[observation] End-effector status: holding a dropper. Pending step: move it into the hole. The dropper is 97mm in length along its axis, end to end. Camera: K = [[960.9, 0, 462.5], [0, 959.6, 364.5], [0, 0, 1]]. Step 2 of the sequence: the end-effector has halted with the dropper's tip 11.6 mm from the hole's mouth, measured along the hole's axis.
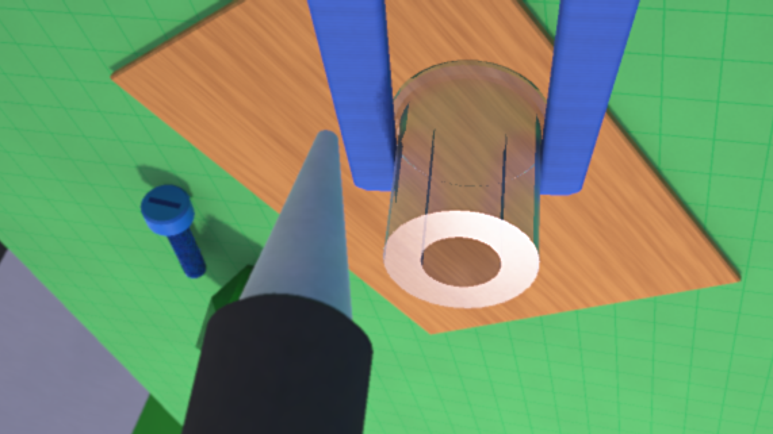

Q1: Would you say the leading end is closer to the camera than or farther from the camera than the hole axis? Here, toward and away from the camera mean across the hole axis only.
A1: closer

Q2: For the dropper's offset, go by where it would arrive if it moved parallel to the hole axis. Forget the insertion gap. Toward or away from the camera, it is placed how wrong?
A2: Too much toward the camera

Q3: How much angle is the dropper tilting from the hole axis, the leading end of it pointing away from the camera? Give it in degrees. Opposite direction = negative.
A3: 0

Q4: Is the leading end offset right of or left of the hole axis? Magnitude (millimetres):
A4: 15 mm left

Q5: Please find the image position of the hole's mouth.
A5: (460, 262)

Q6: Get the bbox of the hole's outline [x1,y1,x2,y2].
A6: [420, 236, 501, 287]

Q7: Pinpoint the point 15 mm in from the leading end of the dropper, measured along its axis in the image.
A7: (303, 272)

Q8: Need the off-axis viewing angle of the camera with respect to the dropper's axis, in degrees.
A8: 46

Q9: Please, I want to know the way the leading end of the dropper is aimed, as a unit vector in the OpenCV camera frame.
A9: [0.05, -0.85, 0.53]

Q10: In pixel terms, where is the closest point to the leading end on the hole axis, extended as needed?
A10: (455, 341)

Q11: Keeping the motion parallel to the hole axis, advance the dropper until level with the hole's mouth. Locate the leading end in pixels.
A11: (343, 49)

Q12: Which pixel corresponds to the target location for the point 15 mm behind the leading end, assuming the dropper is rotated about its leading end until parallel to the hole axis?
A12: (303, 272)
